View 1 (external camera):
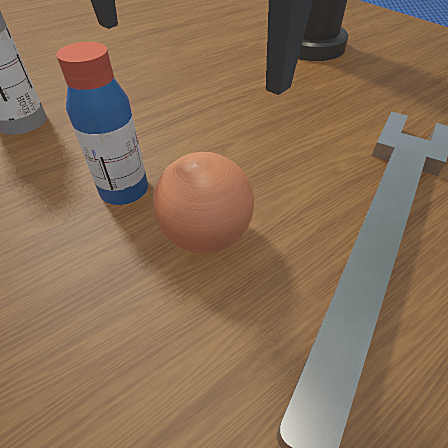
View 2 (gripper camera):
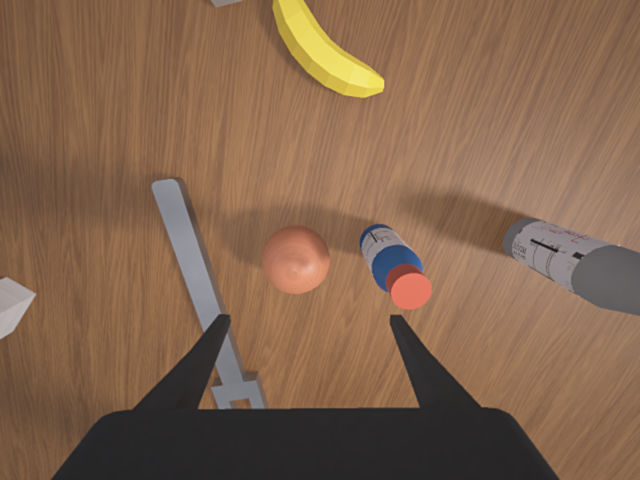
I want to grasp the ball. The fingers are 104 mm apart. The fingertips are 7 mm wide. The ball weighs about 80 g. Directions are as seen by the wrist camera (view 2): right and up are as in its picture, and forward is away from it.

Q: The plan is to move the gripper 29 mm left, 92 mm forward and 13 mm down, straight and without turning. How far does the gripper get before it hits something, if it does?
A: All the way

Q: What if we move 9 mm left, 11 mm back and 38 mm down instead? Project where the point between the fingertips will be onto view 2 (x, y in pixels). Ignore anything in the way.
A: (295, 383)

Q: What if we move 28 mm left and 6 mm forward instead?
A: (269, 315)

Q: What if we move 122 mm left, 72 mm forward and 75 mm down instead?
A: (179, 378)

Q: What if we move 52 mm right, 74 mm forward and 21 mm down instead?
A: (370, 318)

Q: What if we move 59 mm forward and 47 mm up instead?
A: (313, 245)

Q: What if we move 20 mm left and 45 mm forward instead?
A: (288, 302)

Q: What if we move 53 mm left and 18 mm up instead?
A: (229, 290)

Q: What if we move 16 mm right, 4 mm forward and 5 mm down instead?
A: (334, 323)
